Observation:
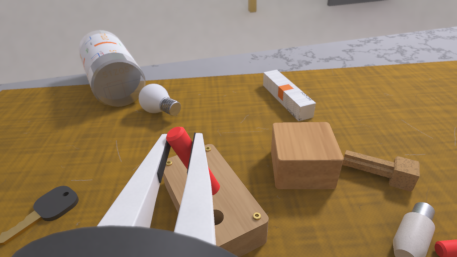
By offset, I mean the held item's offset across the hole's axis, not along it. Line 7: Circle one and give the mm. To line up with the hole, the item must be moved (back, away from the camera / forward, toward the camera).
Back, away from the camera, 2.4 mm
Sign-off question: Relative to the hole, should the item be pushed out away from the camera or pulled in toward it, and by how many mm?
Out away from the camera, 2.4 mm
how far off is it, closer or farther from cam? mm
closer, 2.4 mm
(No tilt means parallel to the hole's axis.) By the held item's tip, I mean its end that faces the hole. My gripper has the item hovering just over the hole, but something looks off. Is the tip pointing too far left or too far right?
Too far right.
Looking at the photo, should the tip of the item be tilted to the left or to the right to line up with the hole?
To the left.
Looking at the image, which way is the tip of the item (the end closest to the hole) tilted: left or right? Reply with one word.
right
